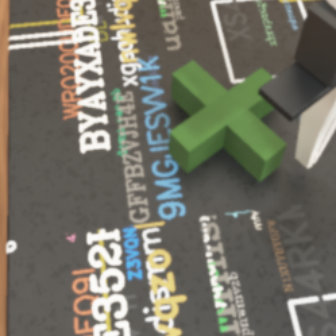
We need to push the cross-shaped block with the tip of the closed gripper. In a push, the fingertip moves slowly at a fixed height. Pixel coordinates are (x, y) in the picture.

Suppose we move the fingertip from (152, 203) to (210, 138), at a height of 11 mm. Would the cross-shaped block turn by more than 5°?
No.
